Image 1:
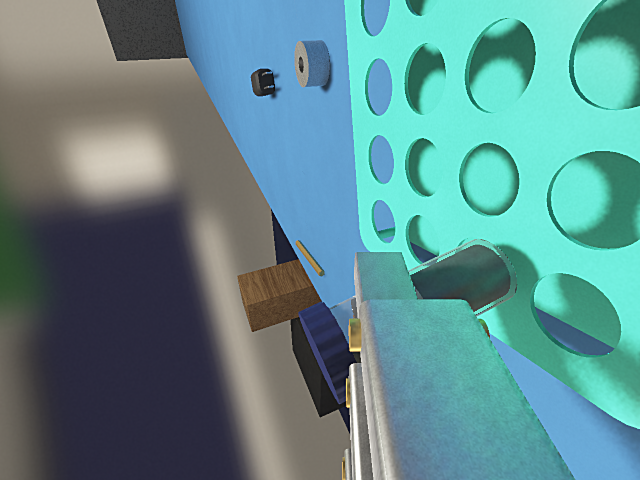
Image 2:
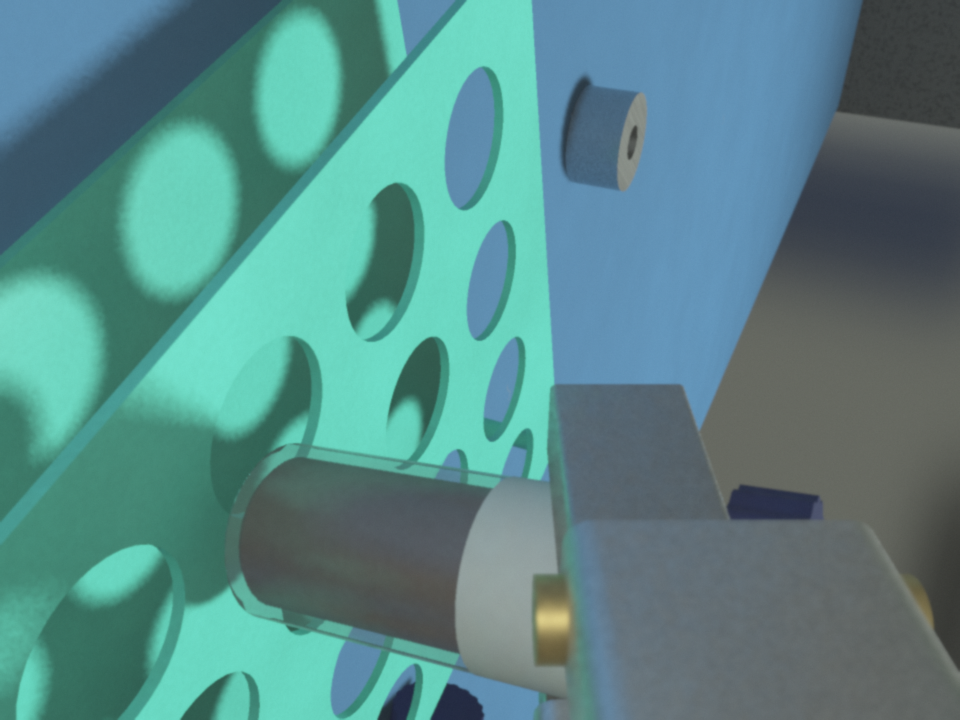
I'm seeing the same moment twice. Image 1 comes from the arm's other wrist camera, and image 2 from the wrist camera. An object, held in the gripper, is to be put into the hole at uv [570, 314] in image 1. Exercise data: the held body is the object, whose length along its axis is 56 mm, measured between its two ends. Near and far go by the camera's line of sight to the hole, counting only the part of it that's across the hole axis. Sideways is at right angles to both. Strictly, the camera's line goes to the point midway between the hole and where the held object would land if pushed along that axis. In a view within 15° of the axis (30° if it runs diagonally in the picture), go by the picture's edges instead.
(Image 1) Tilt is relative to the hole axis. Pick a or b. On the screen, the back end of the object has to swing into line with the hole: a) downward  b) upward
b

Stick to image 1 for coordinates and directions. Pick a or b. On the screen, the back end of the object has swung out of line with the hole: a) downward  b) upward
a

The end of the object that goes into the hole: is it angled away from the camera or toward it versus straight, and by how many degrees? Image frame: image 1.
Toward the camera, 8.7°

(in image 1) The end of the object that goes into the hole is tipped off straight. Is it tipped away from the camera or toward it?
toward

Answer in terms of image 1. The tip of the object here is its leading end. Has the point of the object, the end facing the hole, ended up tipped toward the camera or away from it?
Toward the camera

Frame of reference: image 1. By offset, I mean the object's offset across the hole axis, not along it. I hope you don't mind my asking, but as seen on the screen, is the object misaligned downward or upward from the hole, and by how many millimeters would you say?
Upward, 18.4 mm

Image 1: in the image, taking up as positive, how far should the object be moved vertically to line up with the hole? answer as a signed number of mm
-18.4 mm

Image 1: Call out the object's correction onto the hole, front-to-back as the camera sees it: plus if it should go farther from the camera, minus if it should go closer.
-10.3 mm
